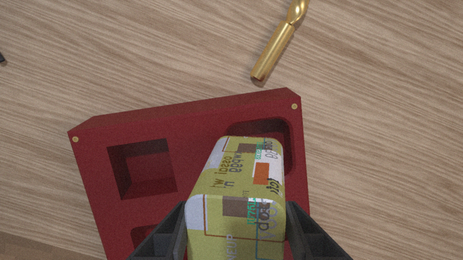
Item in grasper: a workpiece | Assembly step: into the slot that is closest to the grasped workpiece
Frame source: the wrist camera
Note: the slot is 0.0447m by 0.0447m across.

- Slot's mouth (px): (260, 152)
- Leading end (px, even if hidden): (248, 166)
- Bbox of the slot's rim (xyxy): [224, 117, 294, 185]
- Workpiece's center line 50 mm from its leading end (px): (239, 213)
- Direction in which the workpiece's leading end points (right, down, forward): [0.14, -0.33, 0.93]
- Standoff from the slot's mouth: 22 mm
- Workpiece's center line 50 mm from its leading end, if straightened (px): (258, 208)
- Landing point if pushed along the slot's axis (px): (245, 154)
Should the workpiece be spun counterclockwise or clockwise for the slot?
Counterclockwise
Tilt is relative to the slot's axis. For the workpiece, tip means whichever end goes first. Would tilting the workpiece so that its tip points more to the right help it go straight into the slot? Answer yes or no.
no
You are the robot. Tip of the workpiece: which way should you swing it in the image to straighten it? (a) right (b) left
b
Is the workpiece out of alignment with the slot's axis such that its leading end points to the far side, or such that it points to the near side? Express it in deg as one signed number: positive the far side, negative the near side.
0
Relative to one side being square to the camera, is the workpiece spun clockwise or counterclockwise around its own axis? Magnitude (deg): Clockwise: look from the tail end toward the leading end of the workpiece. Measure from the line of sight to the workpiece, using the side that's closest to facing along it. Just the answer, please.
Counterclockwise, 9°
